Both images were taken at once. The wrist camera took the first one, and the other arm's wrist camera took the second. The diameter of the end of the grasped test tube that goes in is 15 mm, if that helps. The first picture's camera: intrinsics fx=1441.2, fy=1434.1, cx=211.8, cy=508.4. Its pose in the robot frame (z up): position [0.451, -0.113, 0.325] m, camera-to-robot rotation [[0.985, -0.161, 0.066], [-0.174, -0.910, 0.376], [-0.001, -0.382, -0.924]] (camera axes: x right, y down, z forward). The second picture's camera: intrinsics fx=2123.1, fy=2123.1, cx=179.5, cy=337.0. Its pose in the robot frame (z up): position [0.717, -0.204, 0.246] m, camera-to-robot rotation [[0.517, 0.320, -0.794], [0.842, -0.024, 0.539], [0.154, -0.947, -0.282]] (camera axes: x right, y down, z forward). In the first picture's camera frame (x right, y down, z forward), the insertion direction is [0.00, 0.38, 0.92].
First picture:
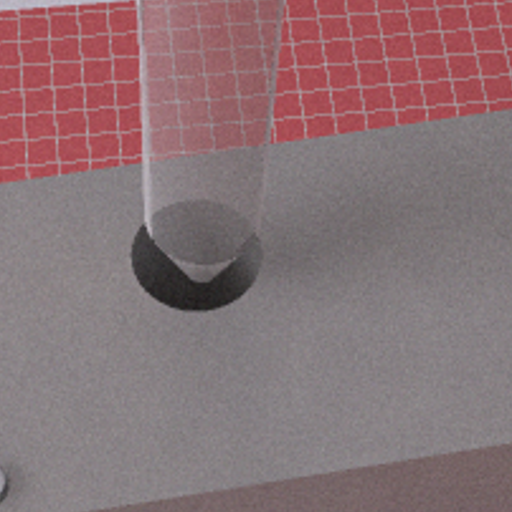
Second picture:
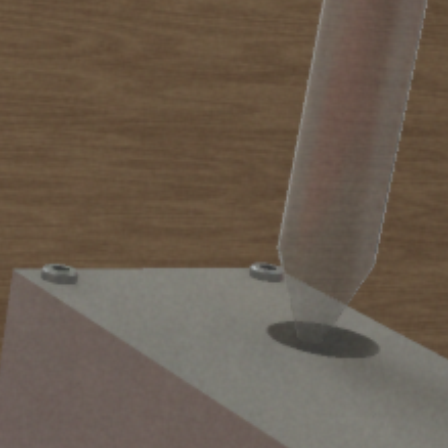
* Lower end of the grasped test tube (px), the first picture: (201, 270)
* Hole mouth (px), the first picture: (196, 254)
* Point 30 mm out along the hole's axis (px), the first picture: (193, 115)
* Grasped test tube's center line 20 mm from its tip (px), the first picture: (204, 184)
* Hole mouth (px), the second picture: (323, 339)
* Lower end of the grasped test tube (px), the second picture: (309, 339)
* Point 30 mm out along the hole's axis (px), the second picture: (357, 151)
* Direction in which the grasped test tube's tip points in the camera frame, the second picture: [-0.16, 0.94, 0.30]
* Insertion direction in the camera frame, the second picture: [-0.15, 0.95, 0.28]
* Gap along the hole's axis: 0.2 mm
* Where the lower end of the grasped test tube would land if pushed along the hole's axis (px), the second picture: (309, 340)
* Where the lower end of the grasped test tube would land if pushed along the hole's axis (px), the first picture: (201, 271)
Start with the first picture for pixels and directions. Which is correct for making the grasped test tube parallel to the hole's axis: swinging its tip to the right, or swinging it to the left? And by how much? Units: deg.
Right, 1°
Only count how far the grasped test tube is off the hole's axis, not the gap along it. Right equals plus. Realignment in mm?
-0.7 mm
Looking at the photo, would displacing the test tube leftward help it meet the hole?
Yes
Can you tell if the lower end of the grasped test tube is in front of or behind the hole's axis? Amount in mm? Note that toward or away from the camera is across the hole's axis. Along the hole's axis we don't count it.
In front, 2.7 mm
